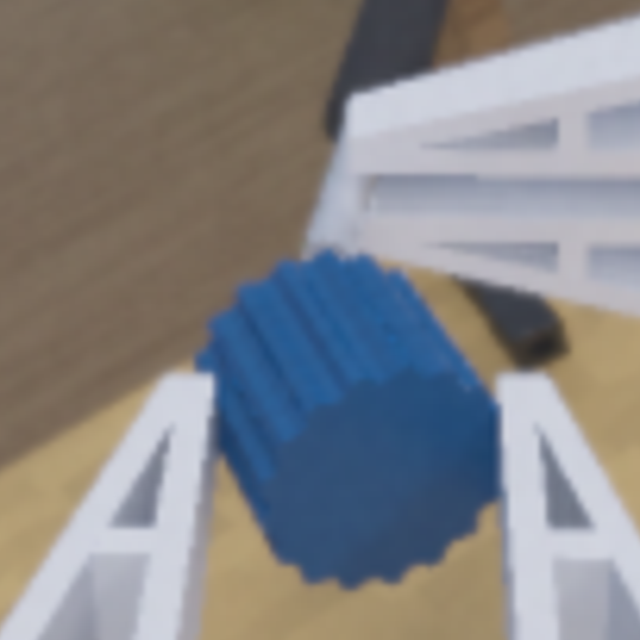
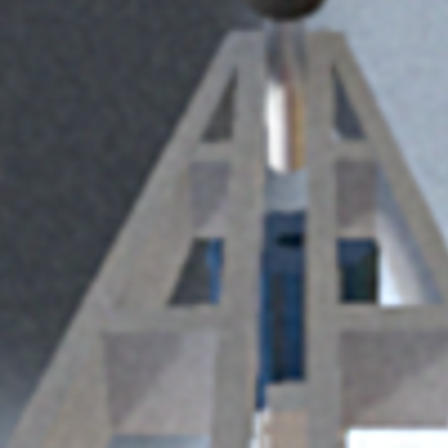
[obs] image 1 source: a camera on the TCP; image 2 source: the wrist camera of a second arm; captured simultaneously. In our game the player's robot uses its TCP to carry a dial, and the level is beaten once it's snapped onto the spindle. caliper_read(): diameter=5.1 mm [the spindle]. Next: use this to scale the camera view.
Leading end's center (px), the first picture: (312, 356)
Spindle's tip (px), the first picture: (326, 262)
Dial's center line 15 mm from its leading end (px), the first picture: (372, 456)
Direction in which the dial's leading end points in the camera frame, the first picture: [-0.35, -0.41, 0.84]
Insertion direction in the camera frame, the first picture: [0.16, -0.44, 0.88]
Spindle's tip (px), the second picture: (288, 157)
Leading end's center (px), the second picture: (294, 239)
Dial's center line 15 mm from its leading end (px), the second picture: (297, 350)
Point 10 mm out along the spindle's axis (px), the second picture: (289, 209)
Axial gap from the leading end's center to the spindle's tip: 14.6 mm
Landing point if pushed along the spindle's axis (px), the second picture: (292, 163)
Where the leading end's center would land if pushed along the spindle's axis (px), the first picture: (338, 268)
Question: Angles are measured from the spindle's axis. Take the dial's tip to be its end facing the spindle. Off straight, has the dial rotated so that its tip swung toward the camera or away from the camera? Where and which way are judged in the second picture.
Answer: Away from the camera
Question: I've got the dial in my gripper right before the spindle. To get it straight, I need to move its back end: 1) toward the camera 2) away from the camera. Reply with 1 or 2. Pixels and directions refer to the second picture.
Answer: 2
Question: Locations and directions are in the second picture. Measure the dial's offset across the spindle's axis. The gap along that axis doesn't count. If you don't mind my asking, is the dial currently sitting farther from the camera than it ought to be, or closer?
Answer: closer
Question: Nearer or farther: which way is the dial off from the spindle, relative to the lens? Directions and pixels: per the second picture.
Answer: Nearer
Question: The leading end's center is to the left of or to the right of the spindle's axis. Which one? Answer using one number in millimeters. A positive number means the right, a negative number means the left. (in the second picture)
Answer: 0.5
